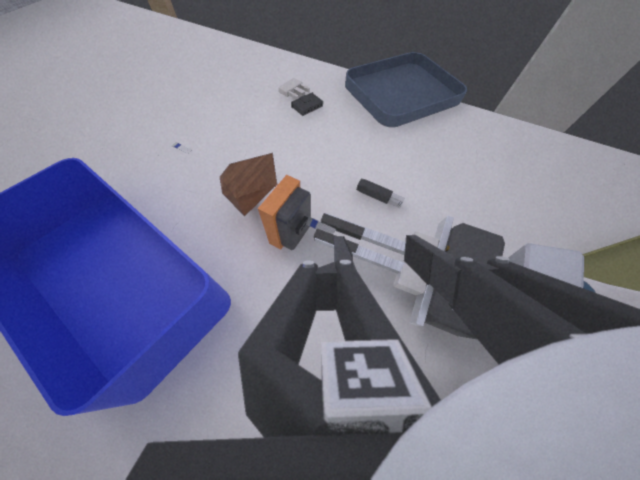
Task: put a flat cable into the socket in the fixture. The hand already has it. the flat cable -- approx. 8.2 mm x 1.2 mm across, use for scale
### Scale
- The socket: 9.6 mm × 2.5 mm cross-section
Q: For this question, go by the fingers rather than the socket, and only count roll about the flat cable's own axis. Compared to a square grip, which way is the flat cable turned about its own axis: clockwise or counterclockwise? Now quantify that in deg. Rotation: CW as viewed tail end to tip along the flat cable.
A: Can't tell exactly from this view: probably between 2 degrees clockwise and 52 degrees counterclockwise. A closer look or another angle would help.
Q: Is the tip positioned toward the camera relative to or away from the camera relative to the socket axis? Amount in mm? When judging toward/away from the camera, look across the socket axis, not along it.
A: Hard to tell from this view: probably between 2.0 mm toward and 12.0 mm away. A closer look or another angle would help.
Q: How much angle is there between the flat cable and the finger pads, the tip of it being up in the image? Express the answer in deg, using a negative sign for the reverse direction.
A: +7
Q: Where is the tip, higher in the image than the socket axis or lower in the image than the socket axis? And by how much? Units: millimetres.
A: Higher, 6.8 mm
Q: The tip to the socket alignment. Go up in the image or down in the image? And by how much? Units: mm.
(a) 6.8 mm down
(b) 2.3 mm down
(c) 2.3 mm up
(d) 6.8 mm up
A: a
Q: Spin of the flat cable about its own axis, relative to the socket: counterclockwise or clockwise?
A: Counterclockwise
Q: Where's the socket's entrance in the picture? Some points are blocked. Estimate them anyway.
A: (303, 226)
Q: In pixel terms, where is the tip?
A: (307, 220)
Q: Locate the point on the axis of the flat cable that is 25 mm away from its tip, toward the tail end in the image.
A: (331, 232)
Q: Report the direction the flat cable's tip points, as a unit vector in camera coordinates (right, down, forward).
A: [-0.87, -0.45, 0.22]
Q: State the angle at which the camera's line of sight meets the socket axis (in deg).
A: 73 degrees
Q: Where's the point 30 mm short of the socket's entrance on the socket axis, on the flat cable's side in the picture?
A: (332, 240)
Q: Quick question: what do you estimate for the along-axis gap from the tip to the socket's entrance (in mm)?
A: 0.3 mm
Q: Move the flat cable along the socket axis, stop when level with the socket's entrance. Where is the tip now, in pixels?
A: (307, 220)
